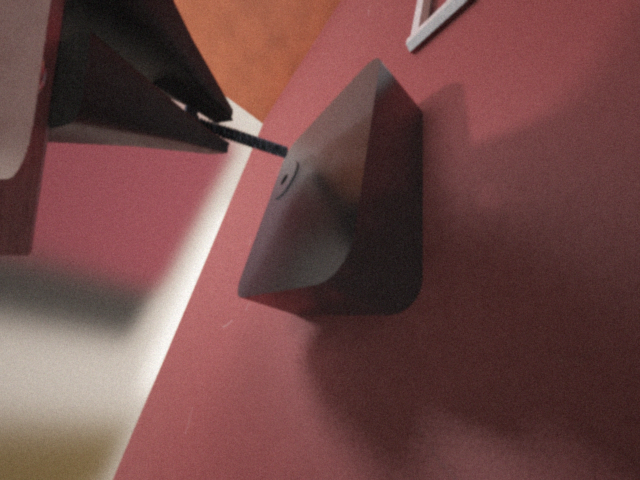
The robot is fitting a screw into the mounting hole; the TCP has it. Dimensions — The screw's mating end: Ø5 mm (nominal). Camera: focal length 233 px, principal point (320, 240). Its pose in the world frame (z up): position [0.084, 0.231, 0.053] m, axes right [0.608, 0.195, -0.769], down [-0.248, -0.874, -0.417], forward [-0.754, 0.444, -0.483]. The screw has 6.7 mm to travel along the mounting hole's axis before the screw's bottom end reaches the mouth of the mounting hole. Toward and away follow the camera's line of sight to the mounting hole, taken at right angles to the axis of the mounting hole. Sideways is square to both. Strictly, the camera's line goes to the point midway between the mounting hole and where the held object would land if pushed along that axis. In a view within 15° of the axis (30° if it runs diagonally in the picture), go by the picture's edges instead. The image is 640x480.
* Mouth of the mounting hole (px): (284, 179)
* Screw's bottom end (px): (285, 152)
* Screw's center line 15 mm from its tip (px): (248, 140)
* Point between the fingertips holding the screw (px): (222, 133)
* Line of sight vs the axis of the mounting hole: 76°
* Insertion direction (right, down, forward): [0.77, 0.42, 0.48]
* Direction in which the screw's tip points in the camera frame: [0.85, 0.11, 0.52]
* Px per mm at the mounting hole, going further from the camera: 0.6
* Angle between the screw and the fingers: 33°
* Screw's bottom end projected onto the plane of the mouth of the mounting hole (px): (299, 162)
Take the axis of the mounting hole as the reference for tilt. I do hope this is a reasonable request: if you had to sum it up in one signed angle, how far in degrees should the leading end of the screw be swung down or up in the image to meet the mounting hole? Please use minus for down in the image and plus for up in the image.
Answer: -17°
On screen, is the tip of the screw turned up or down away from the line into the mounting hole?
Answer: up
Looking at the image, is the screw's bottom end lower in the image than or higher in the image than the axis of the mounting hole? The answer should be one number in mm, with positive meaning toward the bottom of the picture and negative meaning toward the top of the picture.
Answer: -9.7
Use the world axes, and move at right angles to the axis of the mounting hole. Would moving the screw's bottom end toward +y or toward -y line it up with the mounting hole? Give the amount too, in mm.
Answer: -y, 3.1 mm
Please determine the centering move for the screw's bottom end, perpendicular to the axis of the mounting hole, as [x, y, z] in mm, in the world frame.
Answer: [-11.0, -3.1, 0.0]
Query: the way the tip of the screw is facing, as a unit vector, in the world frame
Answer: [0.10, 0.30, -0.95]
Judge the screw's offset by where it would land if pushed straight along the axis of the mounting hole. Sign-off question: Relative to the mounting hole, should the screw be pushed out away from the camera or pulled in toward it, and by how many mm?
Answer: Out away from the camera, 6.1 mm
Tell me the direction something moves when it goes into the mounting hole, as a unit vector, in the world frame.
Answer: [0.00, 0.00, -1.00]
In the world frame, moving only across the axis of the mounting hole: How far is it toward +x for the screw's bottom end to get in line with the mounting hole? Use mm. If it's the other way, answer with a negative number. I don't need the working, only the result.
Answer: -11.0
